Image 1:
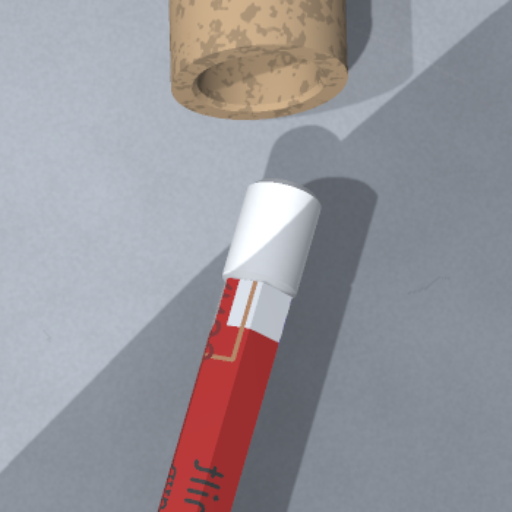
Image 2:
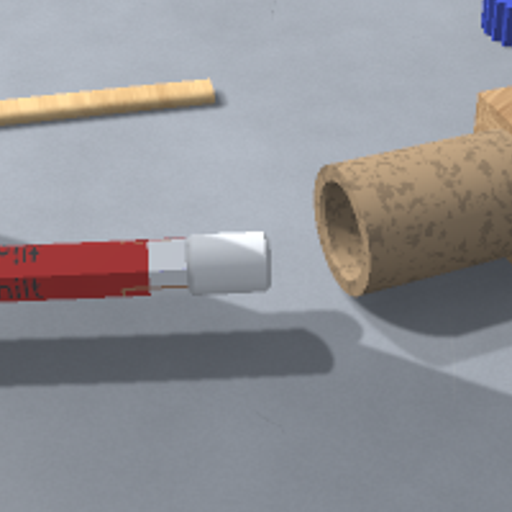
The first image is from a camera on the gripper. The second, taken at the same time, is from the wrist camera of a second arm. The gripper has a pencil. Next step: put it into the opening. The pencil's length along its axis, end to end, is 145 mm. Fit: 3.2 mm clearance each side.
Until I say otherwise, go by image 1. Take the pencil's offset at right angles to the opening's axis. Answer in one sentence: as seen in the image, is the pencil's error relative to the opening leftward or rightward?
Its error is rightward.

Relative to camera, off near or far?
Far

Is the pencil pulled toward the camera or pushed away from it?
pushed

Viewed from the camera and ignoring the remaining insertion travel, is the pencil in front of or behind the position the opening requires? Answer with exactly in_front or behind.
behind

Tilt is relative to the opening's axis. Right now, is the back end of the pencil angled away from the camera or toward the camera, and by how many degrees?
Toward the camera, 3 degrees

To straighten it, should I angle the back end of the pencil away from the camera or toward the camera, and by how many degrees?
Away from the camera, 3 degrees

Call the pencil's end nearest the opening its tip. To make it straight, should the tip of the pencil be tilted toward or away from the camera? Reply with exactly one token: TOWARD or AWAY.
TOWARD

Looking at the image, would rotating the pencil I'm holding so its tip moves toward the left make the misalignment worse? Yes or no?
No

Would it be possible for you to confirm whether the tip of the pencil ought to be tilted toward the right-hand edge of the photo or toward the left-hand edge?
It ought to be tilted toward the left-hand edge.

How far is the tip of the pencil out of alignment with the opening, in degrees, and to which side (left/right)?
17 degrees, right
